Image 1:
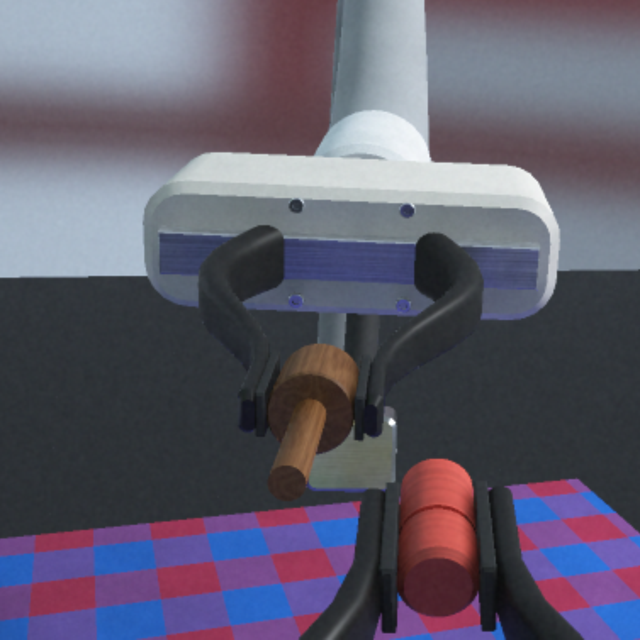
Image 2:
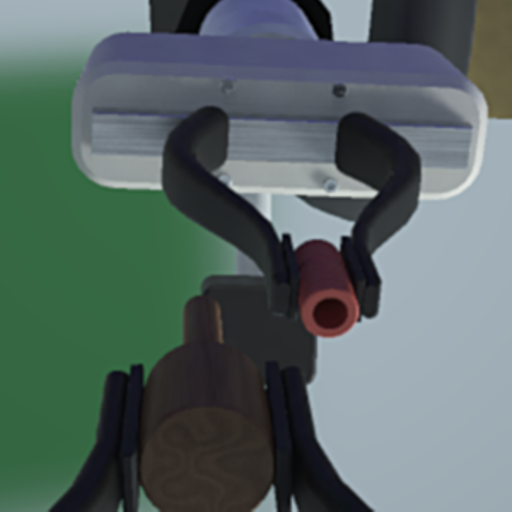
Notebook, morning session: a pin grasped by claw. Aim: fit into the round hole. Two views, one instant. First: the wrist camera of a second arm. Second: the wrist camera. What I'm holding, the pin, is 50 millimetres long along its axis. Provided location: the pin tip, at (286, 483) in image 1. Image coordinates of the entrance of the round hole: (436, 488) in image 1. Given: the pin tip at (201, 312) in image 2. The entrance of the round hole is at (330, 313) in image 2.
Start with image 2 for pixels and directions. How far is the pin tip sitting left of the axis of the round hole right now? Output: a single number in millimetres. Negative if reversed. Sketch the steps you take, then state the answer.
Tip at (201, 312), round hole at (330, 313)
Gap along the axis ≈ 12.2 mm
Pushed straight in, it lands at (201, 281)
Its miss has a component of 123.0 px left
Scale that way ≈ 5.09 px/mm
Offset = 123.0 / 5.09 = 24.2 mm
Final answer: 24.2
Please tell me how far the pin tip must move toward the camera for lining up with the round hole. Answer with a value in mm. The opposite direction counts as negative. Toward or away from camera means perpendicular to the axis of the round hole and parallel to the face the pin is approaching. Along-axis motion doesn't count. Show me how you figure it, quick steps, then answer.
Tip at (201, 312), round hole at (330, 313)
Gap along the axis ≈ 12.2 mm
Pushed straight in, it lands at (201, 281)
Its miss has a component of 50.9 px toward the camera
Scale that way ≈ 4.58 px/mm
Offset = 50.9 / 4.58 = 11.1 mm
Final answer: -11.1
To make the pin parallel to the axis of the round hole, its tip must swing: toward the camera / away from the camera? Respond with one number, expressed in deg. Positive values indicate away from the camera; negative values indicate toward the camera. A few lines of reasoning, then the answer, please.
Tip at (201, 312)
30 mm back along its center line: (204, 392)
If it were straight, that would be at (202, 409)
The difference has a component of 15.8 px toward the camera
At about 5.75 px/mm, that's 15.8 / 5.75 = 2.7 mm
Its tail end leans asin(2.7 / 30) = 5° that way, so its tip points away from the camera
Final answer: -5
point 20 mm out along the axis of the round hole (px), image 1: (435, 427)
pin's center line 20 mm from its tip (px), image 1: (302, 436)
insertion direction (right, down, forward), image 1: [0.01, 0.29, -0.96]
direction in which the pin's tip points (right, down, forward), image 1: [0.01, 0.20, -0.98]
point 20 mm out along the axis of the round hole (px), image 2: (346, 369)
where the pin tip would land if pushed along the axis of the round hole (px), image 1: (275, 524)
